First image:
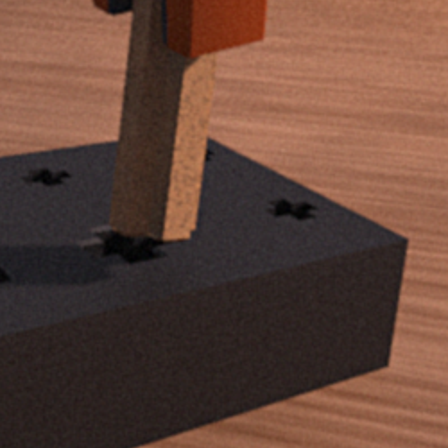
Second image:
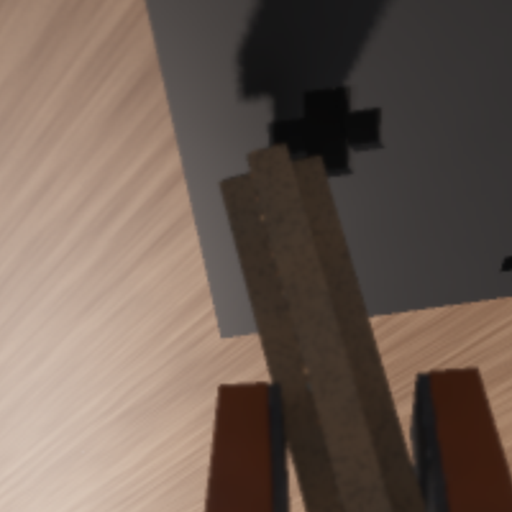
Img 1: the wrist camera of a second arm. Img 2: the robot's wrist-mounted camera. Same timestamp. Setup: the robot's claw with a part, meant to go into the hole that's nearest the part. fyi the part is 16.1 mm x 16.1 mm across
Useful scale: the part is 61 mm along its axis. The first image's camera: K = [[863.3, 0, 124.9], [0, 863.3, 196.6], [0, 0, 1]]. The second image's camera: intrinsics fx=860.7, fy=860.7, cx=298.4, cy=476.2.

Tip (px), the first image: x=151, y=232
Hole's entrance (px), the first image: x=127, y=242
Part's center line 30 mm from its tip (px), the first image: x=170, y=76
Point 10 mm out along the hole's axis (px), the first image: x=128, y=196
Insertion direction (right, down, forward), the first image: [-0.02, 0.93, 0.37]
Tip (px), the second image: x=269, y=174
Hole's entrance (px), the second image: x=327, y=135
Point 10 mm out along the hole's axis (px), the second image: x=338, y=184
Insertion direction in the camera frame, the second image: [-0.14, -0.91, 0.38]
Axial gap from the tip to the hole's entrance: 6 mm
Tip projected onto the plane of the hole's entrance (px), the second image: x=264, y=143
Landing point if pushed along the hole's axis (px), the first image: x=150, y=262
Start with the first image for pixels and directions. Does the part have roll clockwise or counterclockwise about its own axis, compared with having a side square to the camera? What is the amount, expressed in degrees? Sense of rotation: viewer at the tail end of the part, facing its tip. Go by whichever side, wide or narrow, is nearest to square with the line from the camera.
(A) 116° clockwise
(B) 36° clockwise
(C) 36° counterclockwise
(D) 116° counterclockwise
C
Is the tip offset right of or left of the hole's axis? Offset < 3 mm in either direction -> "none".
Right
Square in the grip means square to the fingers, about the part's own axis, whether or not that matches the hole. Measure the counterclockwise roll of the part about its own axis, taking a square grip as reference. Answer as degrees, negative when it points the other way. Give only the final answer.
2
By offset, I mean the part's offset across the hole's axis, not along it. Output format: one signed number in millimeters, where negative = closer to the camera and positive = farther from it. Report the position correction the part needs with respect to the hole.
9
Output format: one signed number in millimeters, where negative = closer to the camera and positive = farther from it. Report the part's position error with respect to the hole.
-9
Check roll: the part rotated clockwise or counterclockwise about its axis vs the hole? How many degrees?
Counterclockwise, 4°
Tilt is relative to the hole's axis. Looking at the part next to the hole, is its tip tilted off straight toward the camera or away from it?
Its tip is tilted off toward the camera.
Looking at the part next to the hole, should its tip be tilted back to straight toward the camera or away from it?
Its tip should be tilted back away from the camera.
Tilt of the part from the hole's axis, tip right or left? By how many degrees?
Left, 5°
